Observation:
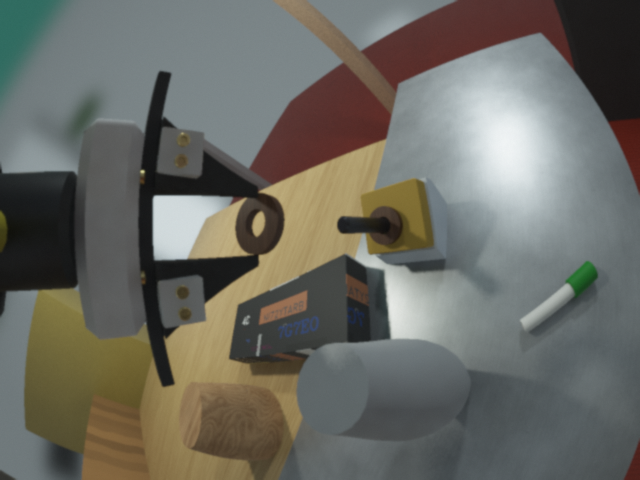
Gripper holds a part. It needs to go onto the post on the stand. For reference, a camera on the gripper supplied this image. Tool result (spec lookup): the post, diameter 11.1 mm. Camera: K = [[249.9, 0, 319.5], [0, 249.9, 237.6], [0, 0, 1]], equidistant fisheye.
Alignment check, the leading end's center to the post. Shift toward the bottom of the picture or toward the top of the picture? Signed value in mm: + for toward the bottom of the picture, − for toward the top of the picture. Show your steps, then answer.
Leading end at (261, 224), post at (341, 224)
Gap along the axis ≈ 53.0 mm
Pushed straight on, it lands at (339, 225)
Its miss has a component of 0.2 px toward the bottom of the picture
Scale that way ≈ 1.65 px/mm
Offset = 0.2 / 1.65 = 0.1 mm
So: -0.1
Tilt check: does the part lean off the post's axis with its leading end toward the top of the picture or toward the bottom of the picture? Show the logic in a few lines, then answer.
Leading end at (261, 224)
10 mm back along its center line: (246, 221)
If it were straight, that would be at (242, 224)
The difference has a component of 3.2 px toward the top of the picture
At about 2.24 px/mm, that's 3.2 / 2.24 = 1.4 mm
Its back end leans asin(1.4 / 10) = 8° that way, so its leading end points toward the bottom of the picture
So: Down
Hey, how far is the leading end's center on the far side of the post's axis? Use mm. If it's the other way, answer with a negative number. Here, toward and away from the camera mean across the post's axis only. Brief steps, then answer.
Leading end at (261, 224), post at (341, 224)
Gap along the axis ≈ 53.0 mm
Pushed straight on, it lands at (339, 225)
Its miss has a component of 2.2 px to the far side
Scale that way ≈ 1.21 px/mm
Offset = 2.2 / 1.21 = 1.8 mm
So: 1.8
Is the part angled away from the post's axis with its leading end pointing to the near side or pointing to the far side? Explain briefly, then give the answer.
If it were straight, the part would be seen about 61° from end-on
It's seen about 46° from end-on
Its back end leans 61 - 46 = 15° to the near side, so its leading end points to the far side
So: Far side
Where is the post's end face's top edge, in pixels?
(341, 218)
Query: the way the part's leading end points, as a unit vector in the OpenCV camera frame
[0.53, 0.10, 0.84]
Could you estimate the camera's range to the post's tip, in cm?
15.1 cm
